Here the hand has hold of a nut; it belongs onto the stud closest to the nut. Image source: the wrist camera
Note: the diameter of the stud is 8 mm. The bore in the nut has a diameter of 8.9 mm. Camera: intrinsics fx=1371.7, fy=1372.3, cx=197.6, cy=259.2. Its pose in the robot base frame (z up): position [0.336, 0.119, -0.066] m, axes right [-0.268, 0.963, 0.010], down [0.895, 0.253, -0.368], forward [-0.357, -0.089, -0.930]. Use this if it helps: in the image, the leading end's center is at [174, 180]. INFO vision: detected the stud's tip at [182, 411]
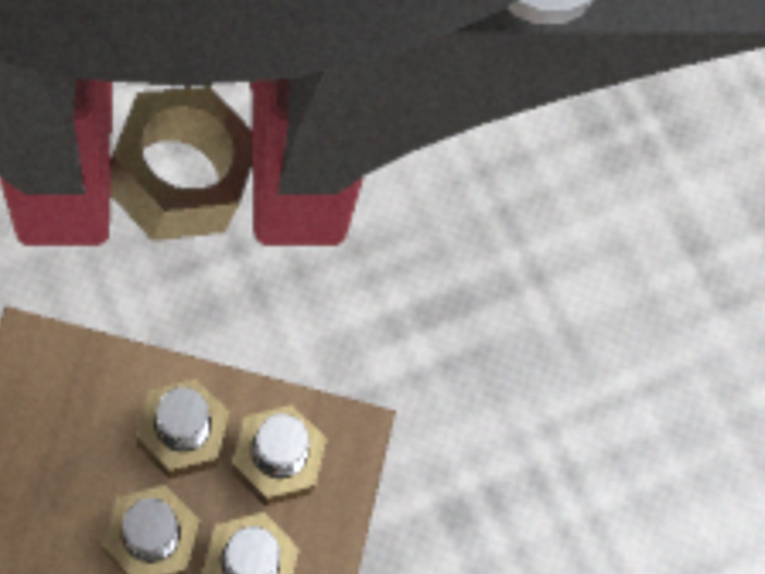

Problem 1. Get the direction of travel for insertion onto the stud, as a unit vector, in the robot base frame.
[0.00, 0.00, -1.00]
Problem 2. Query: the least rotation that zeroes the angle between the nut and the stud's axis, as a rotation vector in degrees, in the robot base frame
[10, 6, 0]
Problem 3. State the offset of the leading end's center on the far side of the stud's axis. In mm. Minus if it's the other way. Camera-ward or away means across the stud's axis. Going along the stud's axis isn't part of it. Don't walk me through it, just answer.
3.6
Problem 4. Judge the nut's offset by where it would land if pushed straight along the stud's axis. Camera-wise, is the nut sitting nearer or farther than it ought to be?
farther
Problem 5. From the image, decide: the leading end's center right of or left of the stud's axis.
left
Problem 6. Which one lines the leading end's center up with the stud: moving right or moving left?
right
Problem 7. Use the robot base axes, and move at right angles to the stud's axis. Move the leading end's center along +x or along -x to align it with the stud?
+x
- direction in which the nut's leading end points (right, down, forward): [-0.20, 0.41, 0.89]
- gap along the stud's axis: 73.4 mm
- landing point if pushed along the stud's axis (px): [177, 388]
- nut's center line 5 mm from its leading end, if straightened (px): [174, 158]
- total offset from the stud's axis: 3.7 mm
